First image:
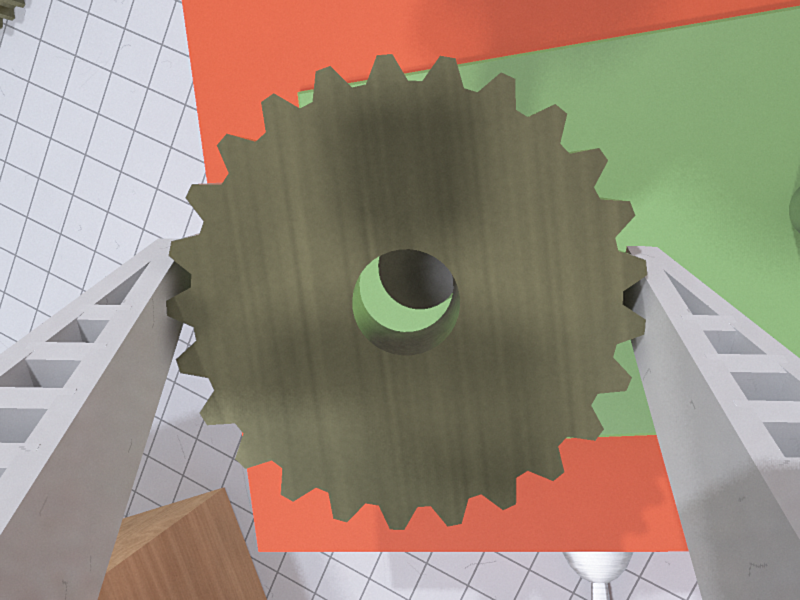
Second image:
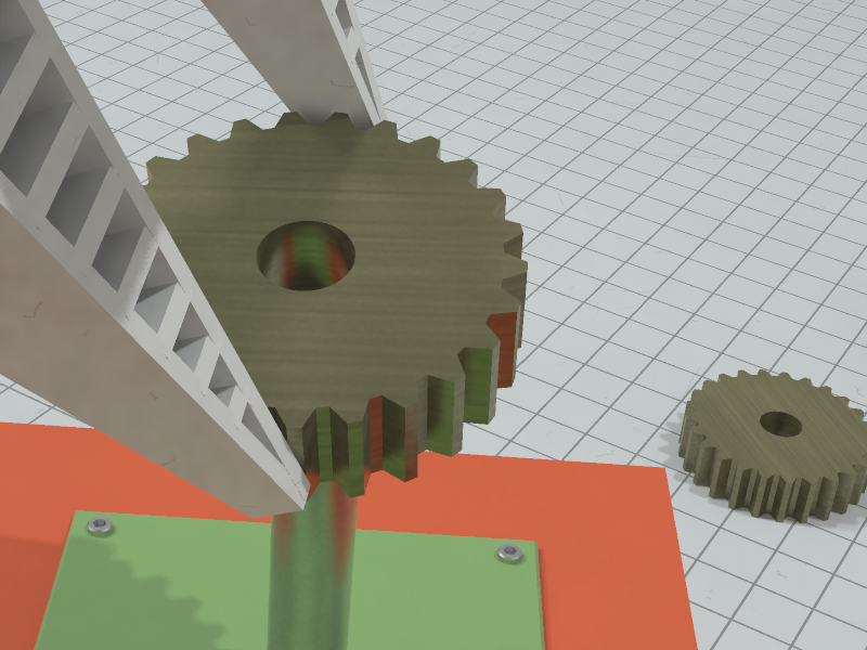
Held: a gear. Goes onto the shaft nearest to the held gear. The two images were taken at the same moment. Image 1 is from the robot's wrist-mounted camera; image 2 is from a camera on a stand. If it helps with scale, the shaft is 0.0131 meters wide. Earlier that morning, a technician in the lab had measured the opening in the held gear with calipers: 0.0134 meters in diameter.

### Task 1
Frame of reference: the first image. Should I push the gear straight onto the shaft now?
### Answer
No. Tilt the gear's tail end 15 degrees left, pivoting on its leading end. Move the gear 1 mm left and 2 mm up in the image. Then slide it straight on.

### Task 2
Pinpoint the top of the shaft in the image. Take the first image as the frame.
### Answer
[418, 267]

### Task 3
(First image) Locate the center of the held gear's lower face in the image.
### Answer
[406, 285]

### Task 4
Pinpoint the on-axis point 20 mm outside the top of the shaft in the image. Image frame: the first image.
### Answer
[381, 280]

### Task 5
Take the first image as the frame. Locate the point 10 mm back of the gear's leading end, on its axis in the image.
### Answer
[406, 296]

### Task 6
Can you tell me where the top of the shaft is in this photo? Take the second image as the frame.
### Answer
[320, 386]

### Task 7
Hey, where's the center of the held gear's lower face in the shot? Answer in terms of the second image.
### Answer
[310, 331]

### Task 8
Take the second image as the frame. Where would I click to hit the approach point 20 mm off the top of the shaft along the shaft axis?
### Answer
[326, 268]

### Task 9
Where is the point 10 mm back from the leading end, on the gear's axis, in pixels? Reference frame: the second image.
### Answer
[307, 282]

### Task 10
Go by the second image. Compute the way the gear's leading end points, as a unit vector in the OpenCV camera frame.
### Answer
[-0.02, 0.67, 0.74]

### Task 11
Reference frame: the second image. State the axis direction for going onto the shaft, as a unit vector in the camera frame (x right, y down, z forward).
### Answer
[-0.08, 0.83, 0.55]

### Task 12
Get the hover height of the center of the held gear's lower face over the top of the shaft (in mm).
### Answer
10

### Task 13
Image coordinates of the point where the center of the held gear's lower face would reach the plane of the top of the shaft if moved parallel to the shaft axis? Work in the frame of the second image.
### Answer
[307, 386]

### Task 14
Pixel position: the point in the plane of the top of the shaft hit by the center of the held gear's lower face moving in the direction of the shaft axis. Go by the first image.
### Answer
[422, 279]
